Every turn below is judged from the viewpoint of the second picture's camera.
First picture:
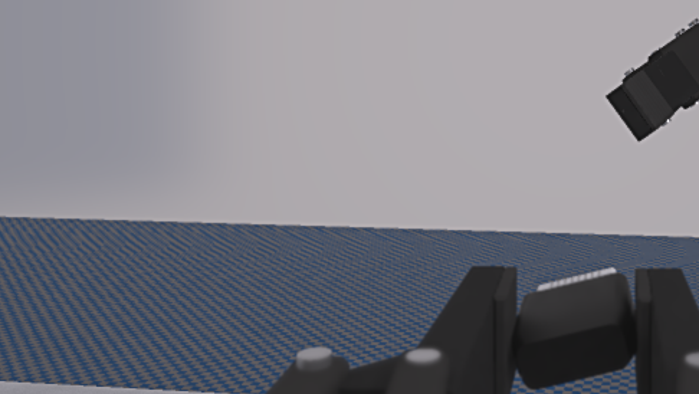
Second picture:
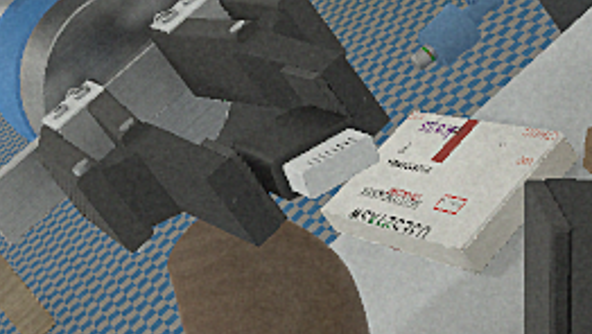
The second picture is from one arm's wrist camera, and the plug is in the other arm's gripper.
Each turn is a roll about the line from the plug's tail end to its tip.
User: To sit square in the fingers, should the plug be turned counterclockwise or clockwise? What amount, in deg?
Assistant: 14 degrees counterclockwise

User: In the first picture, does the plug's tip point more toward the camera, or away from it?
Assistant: away
